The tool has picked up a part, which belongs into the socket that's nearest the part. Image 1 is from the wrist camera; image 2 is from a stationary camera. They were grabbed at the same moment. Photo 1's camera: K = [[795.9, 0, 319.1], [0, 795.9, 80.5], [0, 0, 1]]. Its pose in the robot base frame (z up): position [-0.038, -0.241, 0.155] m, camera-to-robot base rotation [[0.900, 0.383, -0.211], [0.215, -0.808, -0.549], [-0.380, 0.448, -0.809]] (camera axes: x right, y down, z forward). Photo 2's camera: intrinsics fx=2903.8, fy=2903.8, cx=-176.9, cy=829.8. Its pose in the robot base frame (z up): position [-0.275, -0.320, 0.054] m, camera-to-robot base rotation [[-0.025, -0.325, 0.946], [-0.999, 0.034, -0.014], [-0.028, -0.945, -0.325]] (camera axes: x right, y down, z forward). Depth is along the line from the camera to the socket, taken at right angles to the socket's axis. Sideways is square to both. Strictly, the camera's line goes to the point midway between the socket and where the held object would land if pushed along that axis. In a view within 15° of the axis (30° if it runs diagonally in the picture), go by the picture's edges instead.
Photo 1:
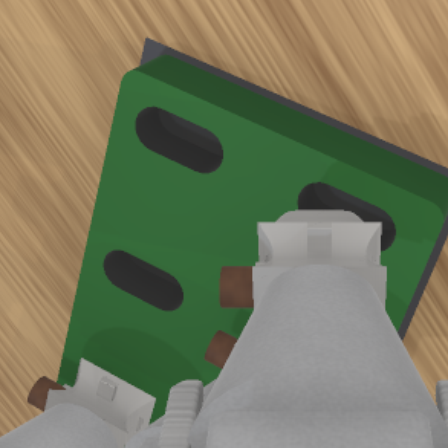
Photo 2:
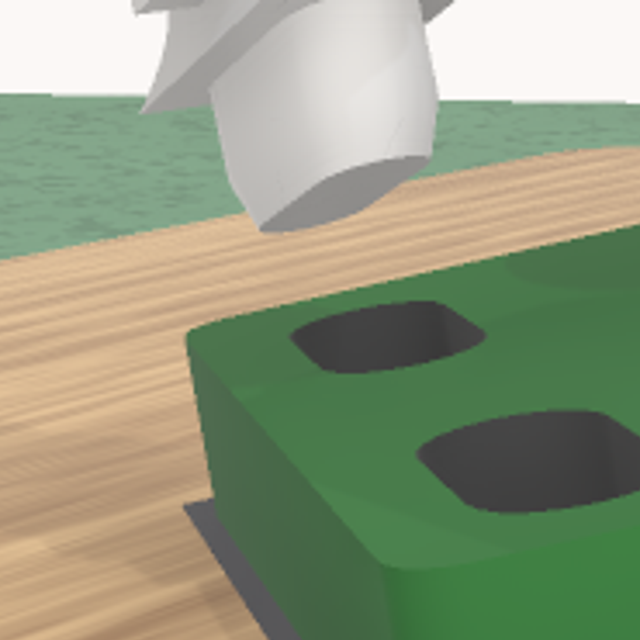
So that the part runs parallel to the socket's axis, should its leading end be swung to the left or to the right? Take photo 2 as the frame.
left
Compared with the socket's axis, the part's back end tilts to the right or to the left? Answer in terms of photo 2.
left
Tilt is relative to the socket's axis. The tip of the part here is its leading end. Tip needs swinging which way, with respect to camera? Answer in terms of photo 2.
Away from the camera.
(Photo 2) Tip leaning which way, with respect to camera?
Toward the camera.
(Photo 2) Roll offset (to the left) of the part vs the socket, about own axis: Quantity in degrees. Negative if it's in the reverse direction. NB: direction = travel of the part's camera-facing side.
-16.4
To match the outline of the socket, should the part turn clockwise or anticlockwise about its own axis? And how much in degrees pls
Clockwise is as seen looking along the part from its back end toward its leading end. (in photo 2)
clockwise, 16.4°
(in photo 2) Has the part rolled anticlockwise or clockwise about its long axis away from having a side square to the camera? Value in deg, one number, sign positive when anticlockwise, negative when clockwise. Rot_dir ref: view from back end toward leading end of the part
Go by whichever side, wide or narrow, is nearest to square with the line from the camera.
26.1
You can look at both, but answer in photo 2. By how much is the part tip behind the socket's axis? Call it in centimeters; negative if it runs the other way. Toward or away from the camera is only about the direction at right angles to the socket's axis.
-0.3
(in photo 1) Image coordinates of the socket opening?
(345, 217)
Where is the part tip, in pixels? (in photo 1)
(319, 226)
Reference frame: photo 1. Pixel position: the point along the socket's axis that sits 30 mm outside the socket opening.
(299, 284)
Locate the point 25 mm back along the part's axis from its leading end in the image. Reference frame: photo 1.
(319, 302)
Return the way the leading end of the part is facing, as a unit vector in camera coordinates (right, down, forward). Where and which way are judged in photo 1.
[0.00, -0.41, 0.91]
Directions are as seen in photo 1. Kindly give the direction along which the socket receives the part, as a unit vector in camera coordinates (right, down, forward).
[0.33, -0.29, 0.90]
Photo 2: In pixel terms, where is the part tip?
(342, 196)
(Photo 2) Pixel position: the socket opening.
(384, 335)
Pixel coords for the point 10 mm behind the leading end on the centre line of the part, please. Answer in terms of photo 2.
(313, 61)
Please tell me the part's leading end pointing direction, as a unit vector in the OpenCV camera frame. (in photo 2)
[0.20, 0.98, -0.03]
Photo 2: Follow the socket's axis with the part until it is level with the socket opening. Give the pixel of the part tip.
(367, 348)
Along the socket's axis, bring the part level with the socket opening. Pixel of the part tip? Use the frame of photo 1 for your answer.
(335, 204)
